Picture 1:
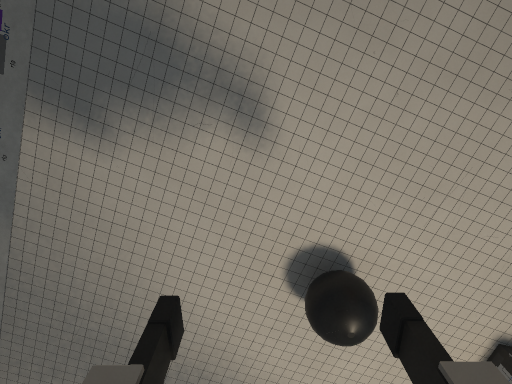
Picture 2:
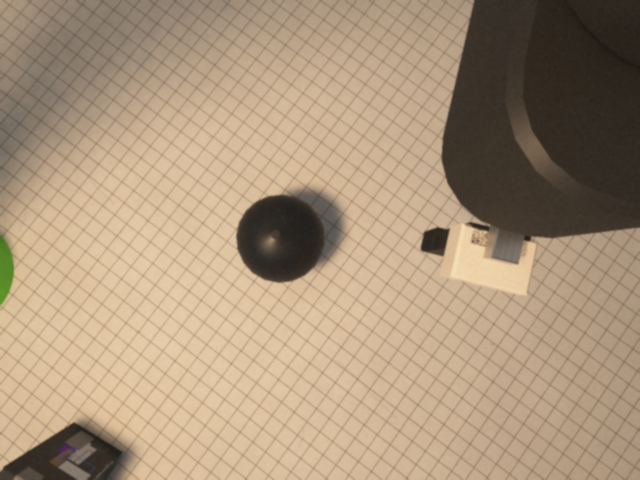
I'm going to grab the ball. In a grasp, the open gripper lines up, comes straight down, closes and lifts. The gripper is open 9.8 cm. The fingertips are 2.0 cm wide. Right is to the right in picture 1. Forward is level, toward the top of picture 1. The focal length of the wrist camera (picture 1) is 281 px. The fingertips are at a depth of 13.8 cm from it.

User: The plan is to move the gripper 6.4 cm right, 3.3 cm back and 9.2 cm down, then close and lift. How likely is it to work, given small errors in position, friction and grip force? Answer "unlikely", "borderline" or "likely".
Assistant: unlikely

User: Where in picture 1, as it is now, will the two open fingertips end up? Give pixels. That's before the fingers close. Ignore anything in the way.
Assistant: (289, 264) and (406, 262)

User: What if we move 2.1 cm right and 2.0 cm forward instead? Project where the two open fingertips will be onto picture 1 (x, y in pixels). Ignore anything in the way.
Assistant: (224, 280) and (433, 277)

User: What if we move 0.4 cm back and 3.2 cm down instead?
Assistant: (196, 279) and (358, 277)

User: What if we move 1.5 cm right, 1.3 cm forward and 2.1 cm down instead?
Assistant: (217, 266) and (396, 264)
